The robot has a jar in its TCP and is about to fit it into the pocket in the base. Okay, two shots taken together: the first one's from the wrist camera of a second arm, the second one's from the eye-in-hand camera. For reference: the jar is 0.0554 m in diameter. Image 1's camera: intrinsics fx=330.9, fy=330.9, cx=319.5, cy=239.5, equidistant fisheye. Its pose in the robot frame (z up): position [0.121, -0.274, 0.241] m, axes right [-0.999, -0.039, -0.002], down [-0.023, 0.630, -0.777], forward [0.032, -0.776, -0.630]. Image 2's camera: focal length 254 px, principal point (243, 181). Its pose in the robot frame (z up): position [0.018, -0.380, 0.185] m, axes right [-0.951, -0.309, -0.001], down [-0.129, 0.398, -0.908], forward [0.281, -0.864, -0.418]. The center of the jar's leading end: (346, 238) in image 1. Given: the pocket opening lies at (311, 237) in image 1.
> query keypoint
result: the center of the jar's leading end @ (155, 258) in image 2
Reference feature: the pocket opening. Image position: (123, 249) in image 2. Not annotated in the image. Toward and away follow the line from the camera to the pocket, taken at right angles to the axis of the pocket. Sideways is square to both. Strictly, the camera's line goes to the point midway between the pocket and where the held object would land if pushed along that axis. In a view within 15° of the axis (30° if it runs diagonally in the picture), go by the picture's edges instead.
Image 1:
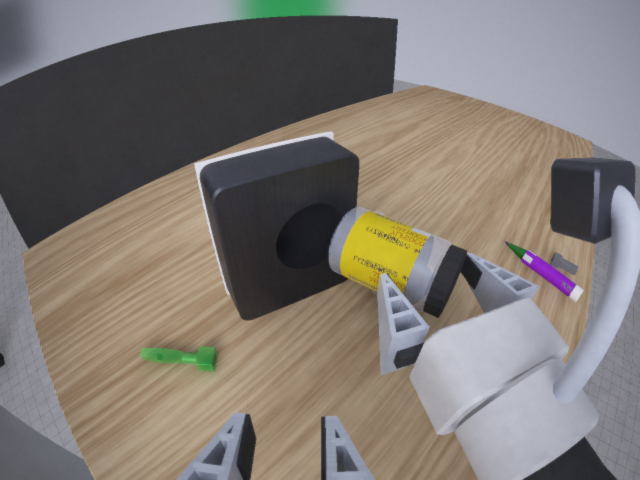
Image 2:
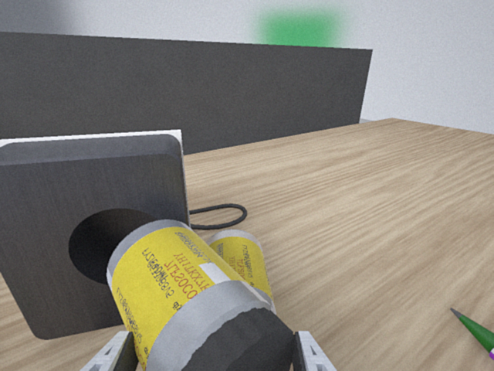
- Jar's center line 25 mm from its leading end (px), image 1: (373, 250)
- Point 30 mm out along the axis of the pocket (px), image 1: (330, 259)
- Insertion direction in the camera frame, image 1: [-0.49, -0.55, 0.68]
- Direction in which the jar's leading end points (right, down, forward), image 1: [-0.81, -0.36, 0.46]
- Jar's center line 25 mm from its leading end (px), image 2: (172, 283)
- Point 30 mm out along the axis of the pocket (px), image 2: (113, 284)
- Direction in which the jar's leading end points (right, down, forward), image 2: [-0.62, -0.32, 0.71]
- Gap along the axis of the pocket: 17.4 mm
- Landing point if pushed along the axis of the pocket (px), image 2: (157, 241)
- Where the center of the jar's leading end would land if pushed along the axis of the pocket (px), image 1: (335, 227)

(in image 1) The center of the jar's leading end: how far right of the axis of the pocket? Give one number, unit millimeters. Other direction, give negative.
20.0

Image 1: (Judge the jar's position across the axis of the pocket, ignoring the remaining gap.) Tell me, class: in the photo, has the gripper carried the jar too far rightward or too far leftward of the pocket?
It has carried it too far rightward.

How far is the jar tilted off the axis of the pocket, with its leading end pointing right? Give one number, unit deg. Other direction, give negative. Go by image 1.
-21

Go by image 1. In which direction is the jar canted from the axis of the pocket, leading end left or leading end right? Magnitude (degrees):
21° left

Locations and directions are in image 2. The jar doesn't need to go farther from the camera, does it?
Yes, it does.

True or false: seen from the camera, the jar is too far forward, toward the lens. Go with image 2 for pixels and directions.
True
